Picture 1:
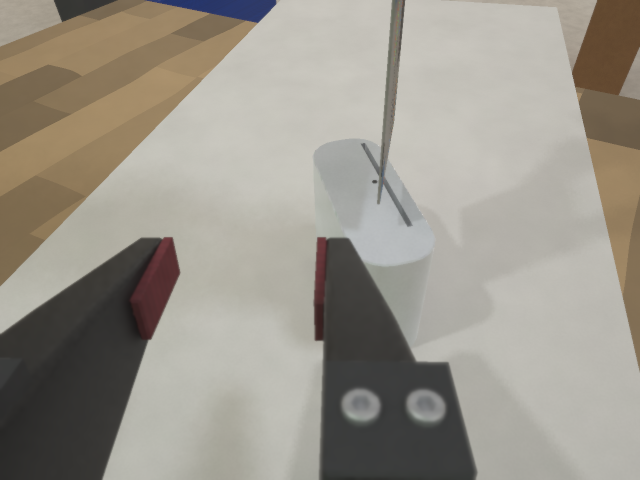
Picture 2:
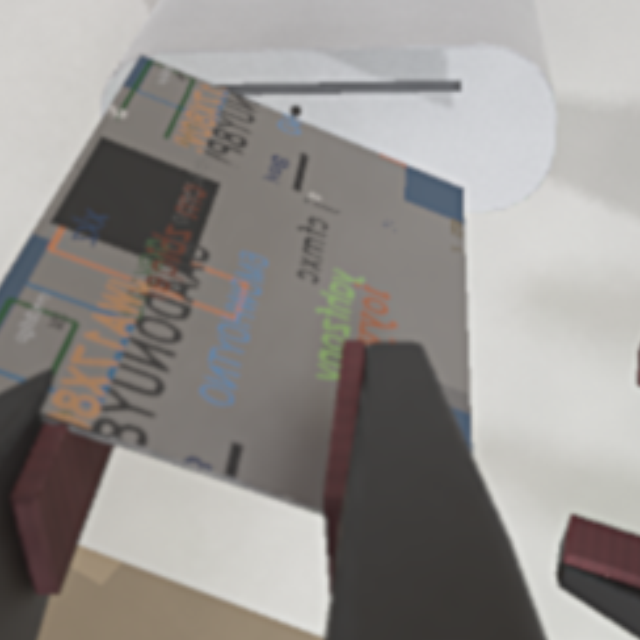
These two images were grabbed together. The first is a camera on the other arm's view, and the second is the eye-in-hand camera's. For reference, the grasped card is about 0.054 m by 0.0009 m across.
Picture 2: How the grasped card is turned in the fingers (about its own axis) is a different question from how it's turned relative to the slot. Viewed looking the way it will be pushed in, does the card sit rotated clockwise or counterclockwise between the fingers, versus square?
clockwise
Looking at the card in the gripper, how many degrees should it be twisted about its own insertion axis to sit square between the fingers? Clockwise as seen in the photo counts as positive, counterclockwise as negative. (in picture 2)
-24°
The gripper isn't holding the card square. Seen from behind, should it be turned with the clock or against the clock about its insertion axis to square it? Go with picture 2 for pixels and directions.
It should be turned against the clock.
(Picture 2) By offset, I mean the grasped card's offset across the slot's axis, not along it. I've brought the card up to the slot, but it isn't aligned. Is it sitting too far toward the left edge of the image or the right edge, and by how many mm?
The right edge, 3.3 mm
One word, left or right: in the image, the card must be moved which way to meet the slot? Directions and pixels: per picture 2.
left
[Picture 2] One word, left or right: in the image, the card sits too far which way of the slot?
right
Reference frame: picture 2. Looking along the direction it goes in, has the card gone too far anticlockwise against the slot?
No
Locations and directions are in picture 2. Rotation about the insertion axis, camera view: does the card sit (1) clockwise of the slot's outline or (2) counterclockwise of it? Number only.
1
